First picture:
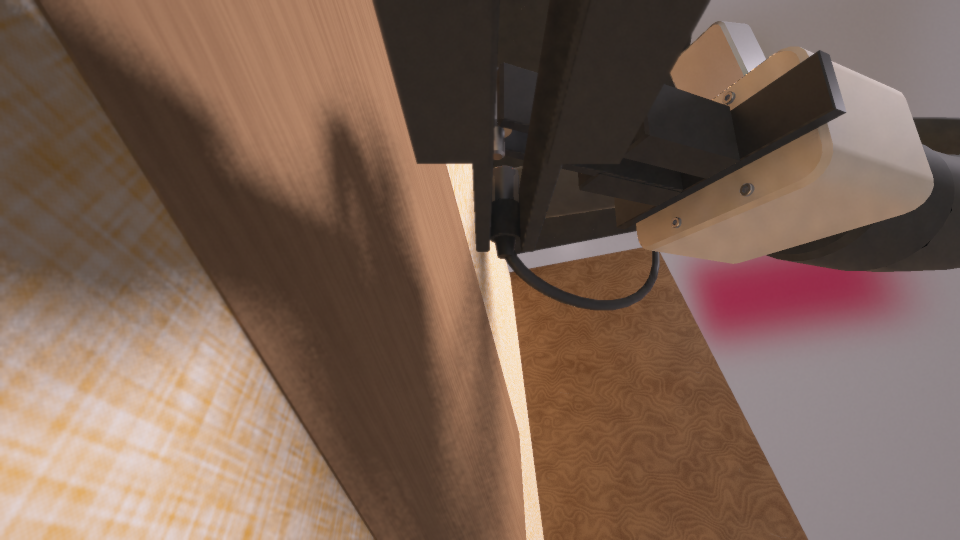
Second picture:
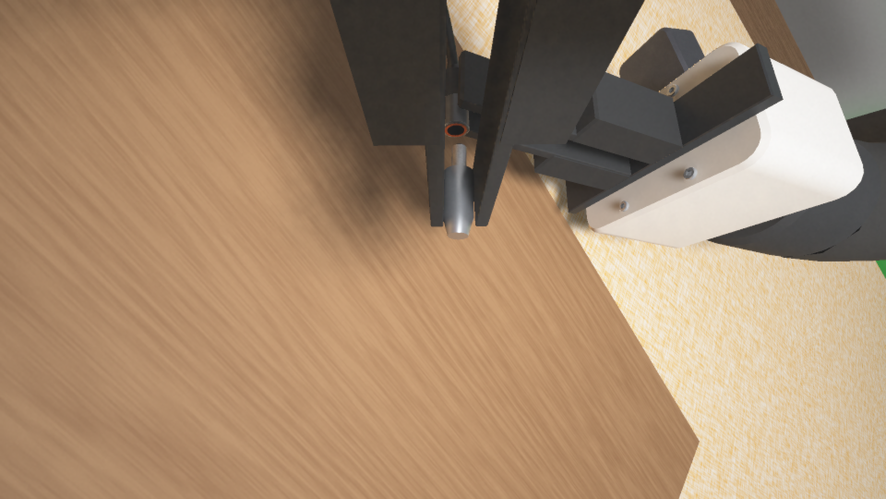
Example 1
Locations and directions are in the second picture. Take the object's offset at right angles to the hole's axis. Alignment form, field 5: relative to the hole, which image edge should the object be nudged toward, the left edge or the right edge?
Left edge

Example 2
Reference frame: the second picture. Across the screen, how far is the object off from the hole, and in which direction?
1.1 mm to the right

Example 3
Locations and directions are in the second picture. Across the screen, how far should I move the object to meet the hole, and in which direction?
1.1 mm to the left

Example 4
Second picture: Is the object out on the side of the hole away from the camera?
Yes

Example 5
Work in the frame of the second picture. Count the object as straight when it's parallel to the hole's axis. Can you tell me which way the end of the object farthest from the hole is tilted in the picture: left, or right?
Left

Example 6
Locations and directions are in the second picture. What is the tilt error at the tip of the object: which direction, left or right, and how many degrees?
Right, 2°
